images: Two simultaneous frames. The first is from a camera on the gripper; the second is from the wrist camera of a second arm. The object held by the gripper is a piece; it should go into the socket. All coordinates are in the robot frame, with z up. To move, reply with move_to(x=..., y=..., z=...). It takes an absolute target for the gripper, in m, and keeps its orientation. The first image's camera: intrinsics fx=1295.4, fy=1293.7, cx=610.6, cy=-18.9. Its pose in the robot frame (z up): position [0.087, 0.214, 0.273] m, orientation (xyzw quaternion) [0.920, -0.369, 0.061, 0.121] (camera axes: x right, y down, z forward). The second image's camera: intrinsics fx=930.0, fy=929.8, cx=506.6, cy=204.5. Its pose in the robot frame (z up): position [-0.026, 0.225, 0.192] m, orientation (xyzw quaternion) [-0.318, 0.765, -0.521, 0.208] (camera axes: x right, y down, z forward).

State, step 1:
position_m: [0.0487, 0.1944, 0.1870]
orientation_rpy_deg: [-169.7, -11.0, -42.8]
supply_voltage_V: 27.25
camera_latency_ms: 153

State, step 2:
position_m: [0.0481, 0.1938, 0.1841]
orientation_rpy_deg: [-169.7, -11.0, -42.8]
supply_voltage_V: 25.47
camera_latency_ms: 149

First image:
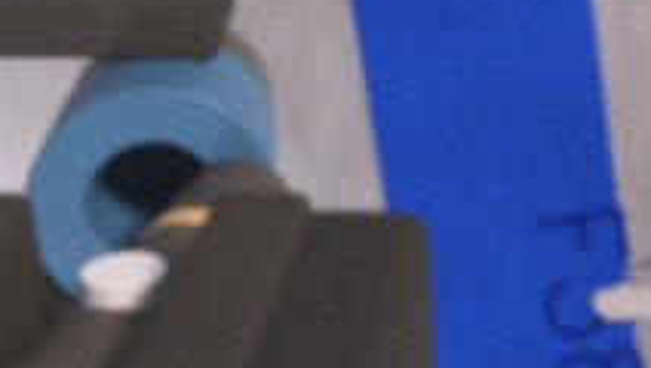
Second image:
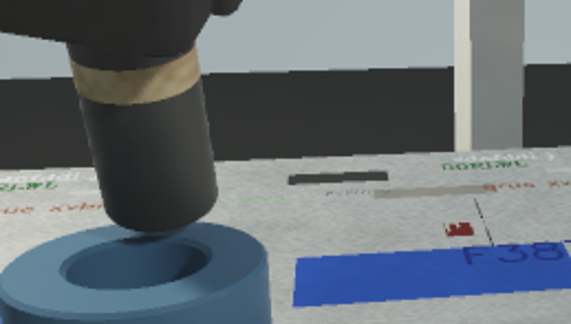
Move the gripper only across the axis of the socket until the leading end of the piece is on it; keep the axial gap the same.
move_to(x=0.0426, y=0.1990, z=0.1845)
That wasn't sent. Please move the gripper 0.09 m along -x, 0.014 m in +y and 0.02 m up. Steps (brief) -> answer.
Now at [0.0481, 0.1938, 0.1841]
Move by [-0.0900, 0.0140, 0.0200]
x: 0.0481 - 0.0900 = -0.0419
y: 0.1938 + 0.0140 = 0.2078
z: 0.1841 + 0.0200 = 0.2041
=> move_to(x=-0.0419, y=0.2078, z=0.2041)
